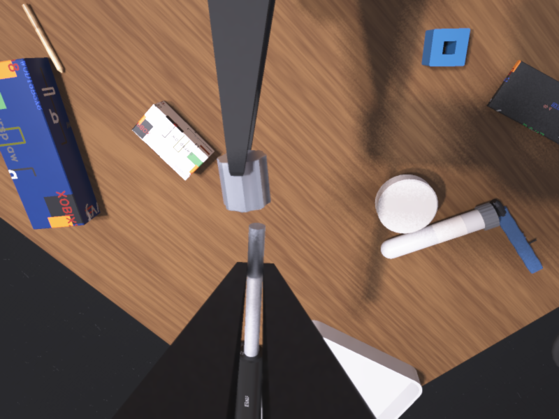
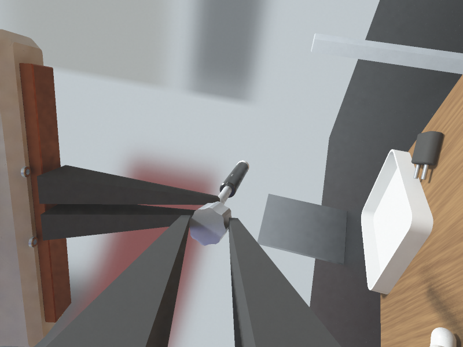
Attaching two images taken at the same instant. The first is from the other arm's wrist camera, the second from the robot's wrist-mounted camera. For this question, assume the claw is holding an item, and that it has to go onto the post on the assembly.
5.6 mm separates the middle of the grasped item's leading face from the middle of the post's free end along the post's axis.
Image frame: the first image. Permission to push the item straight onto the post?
Not yet. Tilt the item's back end 8 degrees to the right, pivoting on its leading end. Move the item 3.3 mm to the right and 4.8 mm toward the viewer. Then guide it straight on.
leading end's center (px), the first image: [247, 203]
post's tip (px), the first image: [257, 226]
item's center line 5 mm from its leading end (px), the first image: [245, 188]
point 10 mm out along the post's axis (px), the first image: [258, 195]
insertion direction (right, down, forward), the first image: [-0.06, 0.93, 0.37]
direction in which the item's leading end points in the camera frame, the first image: [0.08, 0.91, 0.40]
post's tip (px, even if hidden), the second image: [208, 219]
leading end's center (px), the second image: [216, 218]
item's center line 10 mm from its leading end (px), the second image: [210, 223]
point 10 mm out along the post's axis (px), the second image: [202, 228]
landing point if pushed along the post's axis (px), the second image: [218, 213]
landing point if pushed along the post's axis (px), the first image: [247, 219]
